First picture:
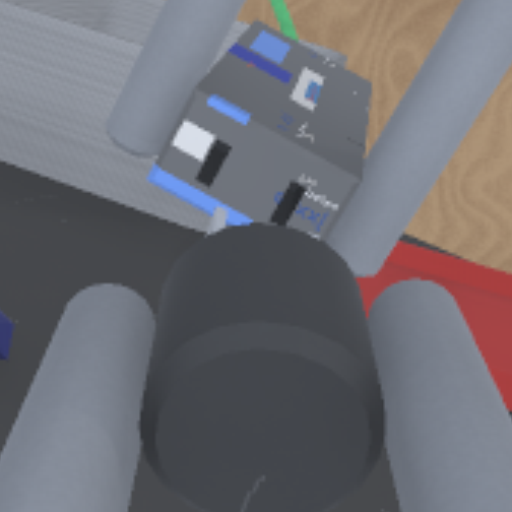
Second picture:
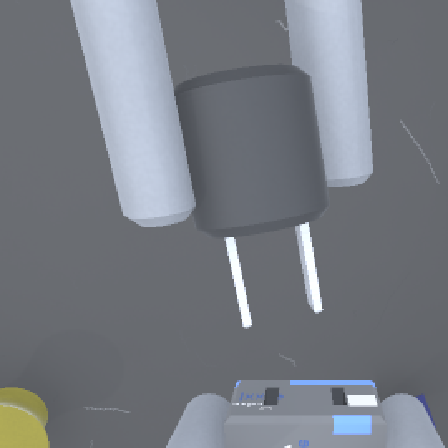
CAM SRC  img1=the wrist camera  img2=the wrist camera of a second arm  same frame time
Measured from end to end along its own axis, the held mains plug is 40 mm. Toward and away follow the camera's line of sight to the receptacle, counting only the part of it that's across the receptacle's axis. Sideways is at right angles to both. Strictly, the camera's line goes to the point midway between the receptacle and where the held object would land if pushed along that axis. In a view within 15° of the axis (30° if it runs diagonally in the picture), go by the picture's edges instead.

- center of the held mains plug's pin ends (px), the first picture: (260, 240)
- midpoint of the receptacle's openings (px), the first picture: (250, 184)
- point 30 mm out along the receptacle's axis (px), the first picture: (213, 266)
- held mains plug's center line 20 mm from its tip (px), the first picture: (261, 321)
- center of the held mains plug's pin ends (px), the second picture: (281, 315)
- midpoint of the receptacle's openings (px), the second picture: (305, 396)
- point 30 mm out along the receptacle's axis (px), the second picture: (305, 238)
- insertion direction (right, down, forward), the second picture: [0.00, 0.96, 0.27]
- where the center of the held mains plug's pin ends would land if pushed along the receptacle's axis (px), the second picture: (282, 395)
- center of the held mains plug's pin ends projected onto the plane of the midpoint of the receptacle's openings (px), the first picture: (274, 199)
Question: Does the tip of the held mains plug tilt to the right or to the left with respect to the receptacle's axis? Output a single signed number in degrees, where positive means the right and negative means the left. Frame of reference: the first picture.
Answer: -9
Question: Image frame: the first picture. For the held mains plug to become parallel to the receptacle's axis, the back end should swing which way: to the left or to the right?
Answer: left
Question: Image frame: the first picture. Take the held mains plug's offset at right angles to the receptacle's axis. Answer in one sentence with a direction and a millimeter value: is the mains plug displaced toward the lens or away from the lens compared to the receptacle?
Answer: It is displaced 0.8 mm away from the lens.
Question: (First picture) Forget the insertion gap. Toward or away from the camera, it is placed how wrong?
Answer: Too far away from the camera
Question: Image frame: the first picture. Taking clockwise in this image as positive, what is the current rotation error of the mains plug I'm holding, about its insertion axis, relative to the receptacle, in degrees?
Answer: -10°
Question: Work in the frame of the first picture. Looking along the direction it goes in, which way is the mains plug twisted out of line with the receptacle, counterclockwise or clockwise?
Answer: It's twisted 10° counterclockwise out of line.
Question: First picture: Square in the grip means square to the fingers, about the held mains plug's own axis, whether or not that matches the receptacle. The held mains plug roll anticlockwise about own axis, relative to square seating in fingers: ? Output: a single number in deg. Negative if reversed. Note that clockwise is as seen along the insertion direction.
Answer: -18
